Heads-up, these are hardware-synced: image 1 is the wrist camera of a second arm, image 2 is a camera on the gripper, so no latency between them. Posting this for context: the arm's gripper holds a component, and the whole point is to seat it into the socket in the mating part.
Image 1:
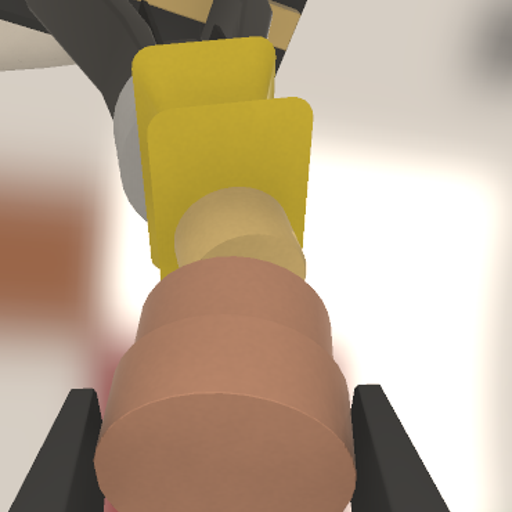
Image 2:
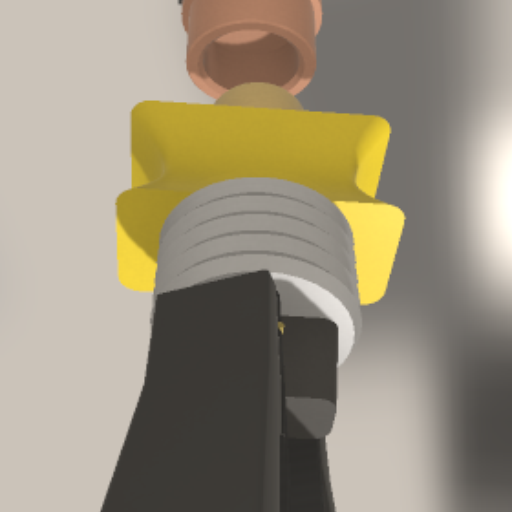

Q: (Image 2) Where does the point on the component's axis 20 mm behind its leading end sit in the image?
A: (256, 192)
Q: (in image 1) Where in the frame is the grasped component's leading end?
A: (247, 283)
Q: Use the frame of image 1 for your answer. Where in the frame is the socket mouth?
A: (234, 331)
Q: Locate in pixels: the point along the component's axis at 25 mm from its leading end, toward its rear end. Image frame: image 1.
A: (216, 192)
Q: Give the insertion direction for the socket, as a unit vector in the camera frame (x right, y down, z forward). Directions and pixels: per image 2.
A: [0.02, -0.85, 0.52]
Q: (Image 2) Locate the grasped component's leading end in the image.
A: (257, 120)
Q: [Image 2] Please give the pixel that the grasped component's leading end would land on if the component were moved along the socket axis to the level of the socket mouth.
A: (257, 71)
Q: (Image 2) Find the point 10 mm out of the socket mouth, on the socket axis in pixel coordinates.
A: (250, 107)
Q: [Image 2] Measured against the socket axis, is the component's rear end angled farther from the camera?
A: no
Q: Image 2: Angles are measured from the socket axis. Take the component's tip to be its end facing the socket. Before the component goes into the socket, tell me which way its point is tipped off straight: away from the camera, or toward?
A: Away
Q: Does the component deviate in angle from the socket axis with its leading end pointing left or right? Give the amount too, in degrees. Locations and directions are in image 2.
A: 0 degrees
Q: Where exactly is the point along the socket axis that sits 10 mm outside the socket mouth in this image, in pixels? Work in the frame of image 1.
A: (238, 284)
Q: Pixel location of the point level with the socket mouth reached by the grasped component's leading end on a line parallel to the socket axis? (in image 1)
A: (244, 339)
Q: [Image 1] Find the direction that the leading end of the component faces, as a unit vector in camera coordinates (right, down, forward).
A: [0.18, 0.68, -0.71]
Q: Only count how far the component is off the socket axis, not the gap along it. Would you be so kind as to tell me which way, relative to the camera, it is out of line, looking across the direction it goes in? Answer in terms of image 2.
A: Away from the camera
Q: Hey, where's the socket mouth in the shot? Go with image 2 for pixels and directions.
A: (251, 67)
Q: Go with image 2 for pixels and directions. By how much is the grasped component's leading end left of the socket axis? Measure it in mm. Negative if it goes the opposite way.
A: -1
